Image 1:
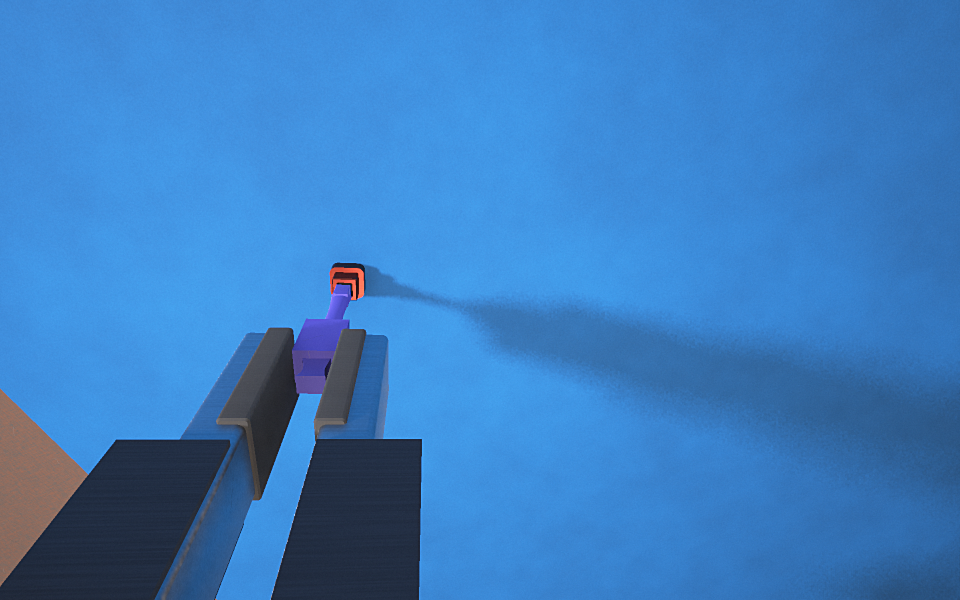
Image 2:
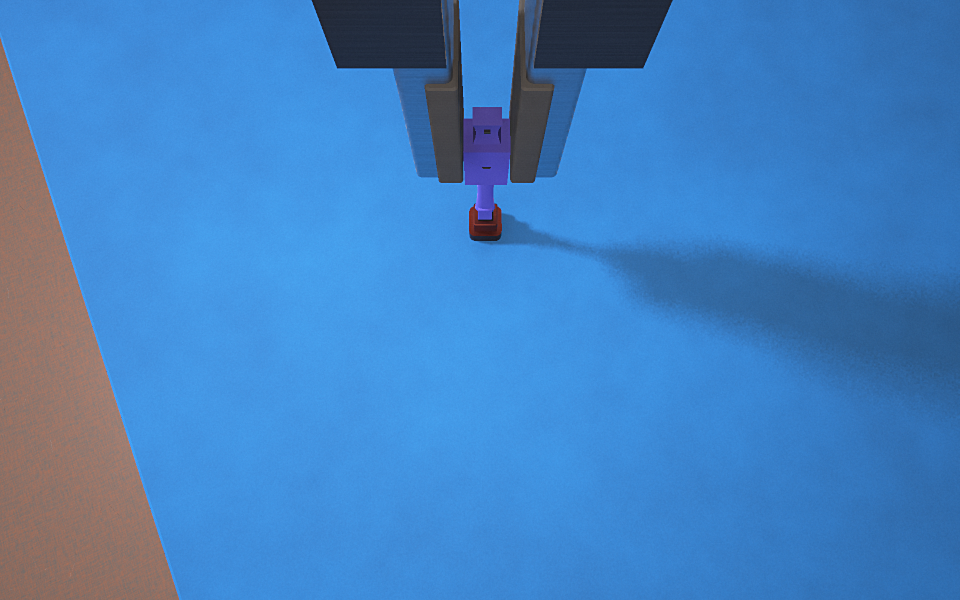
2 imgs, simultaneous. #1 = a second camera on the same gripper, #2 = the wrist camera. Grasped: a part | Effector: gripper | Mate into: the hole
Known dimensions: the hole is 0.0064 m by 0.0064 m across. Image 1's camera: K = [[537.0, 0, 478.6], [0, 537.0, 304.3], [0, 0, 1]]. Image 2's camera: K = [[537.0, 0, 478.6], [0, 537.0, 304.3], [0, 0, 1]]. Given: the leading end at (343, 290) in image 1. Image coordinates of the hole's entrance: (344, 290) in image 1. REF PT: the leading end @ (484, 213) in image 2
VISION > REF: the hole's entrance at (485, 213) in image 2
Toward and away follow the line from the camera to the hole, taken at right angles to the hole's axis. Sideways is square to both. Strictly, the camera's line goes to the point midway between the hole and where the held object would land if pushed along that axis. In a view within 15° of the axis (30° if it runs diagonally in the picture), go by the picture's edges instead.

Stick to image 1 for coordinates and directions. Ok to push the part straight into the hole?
Yes. It's lined up and straight, so slide it straight in.
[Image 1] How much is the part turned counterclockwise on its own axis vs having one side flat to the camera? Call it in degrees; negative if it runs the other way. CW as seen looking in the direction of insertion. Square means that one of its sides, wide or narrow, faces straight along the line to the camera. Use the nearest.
+19
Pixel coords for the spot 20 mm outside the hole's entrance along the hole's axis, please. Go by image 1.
(337, 312)
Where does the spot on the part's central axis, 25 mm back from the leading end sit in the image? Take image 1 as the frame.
(333, 319)
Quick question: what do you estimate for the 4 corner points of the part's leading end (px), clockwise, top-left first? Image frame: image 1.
(336, 284), (350, 284), (351, 297), (336, 297)
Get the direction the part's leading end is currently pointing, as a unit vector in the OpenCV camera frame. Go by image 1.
[-0.08, -0.44, 0.90]
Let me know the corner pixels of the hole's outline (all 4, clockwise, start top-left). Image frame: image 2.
(477, 206), (493, 206), (493, 221), (477, 221)
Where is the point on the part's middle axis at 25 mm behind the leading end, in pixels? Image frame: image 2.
(485, 184)
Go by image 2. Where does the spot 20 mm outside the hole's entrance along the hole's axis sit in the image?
(486, 191)
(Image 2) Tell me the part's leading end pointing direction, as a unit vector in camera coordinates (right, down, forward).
[0.00, 0.26, 0.97]
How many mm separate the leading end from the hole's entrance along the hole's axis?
1 mm
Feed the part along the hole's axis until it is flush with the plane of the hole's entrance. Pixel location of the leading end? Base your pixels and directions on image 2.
(484, 214)
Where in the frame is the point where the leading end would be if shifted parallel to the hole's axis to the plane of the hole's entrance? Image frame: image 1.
(343, 290)
